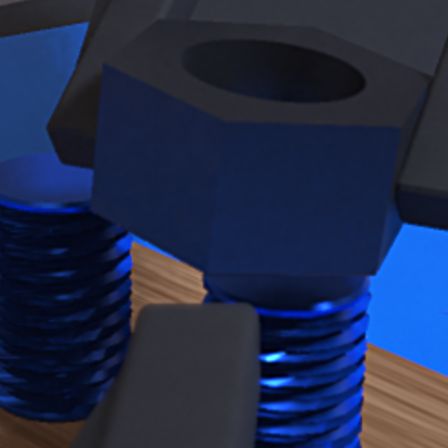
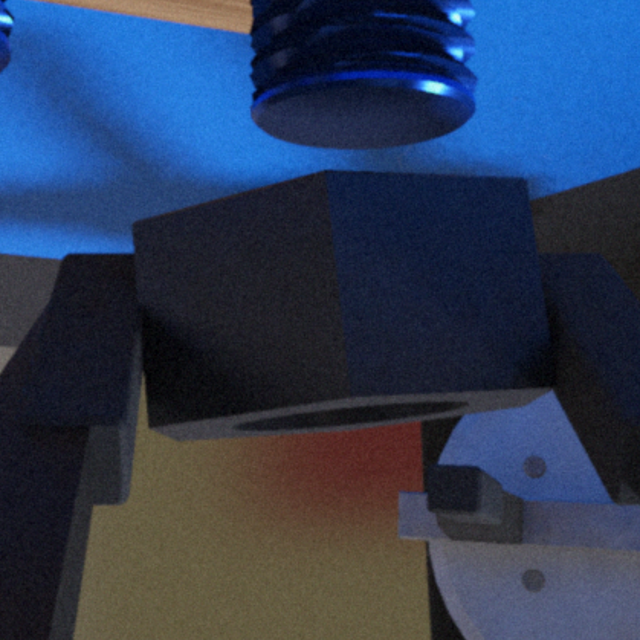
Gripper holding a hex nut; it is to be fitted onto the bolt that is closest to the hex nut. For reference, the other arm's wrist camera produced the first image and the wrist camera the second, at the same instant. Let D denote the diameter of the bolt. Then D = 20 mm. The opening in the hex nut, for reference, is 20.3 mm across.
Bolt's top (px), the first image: (287, 272)
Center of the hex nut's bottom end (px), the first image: (254, 214)
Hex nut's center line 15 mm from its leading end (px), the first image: (271, 87)
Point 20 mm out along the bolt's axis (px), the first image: (294, 106)
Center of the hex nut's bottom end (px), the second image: (327, 224)
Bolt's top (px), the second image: (362, 120)
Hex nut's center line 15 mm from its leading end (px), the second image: (346, 393)
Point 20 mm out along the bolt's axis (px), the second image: (368, 351)
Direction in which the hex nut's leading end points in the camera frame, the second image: [-0.09, -0.98, 0.20]
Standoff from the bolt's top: 8.2 mm
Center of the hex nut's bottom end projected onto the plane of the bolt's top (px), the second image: (325, 134)
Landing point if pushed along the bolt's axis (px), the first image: (251, 281)
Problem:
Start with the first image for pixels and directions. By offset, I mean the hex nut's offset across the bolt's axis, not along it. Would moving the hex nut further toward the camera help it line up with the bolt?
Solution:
No
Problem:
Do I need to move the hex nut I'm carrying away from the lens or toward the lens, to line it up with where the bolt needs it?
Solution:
I need to move it away from the lens.
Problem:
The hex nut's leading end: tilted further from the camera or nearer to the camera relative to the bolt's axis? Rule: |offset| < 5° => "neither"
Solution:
neither
